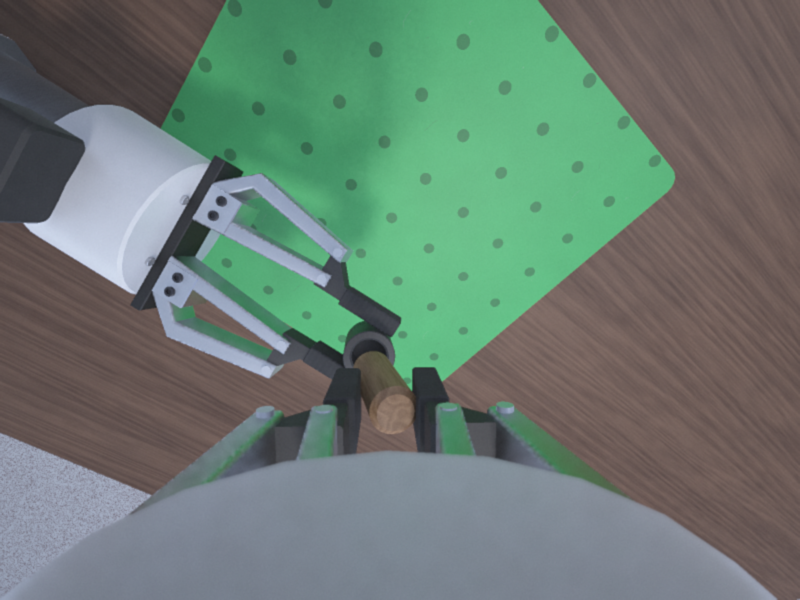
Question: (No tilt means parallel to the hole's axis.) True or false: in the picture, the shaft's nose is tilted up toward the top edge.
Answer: True
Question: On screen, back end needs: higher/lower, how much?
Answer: Higher, 2°
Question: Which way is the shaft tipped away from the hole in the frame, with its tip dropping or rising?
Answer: rising
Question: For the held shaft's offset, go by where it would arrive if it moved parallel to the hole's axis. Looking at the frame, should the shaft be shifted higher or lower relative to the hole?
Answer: Lower
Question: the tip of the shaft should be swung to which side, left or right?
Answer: right
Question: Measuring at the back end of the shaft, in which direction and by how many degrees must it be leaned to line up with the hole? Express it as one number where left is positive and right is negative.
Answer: +8°
